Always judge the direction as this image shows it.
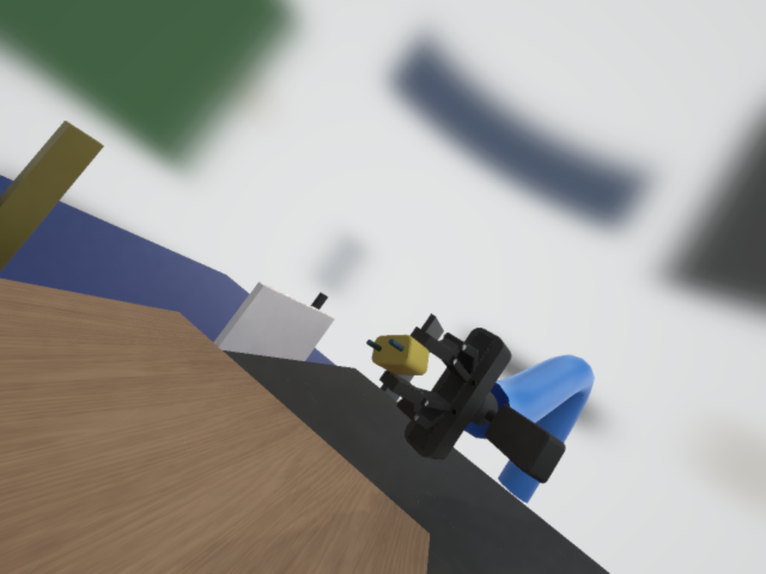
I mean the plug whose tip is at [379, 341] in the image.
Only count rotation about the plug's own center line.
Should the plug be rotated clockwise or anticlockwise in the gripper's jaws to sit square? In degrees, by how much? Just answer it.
32 degrees clockwise
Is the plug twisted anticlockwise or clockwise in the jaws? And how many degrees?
32 degrees anticlockwise
